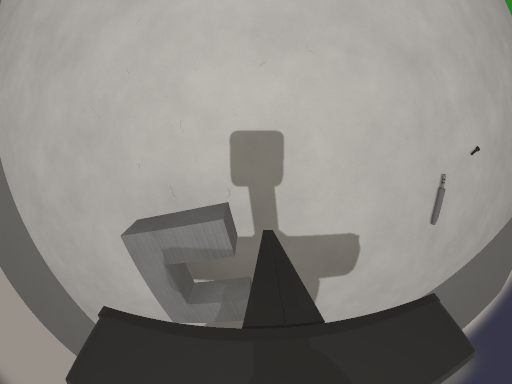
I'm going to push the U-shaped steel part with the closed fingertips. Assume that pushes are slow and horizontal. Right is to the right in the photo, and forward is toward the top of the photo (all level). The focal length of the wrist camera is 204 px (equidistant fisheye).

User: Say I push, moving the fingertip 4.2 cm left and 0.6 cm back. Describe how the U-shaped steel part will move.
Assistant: It slides, and turns counterclockwise by about 15° (seen from above).

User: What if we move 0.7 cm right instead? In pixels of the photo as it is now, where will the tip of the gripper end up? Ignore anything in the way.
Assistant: (277, 233)

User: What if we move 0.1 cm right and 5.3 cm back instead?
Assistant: (267, 289)
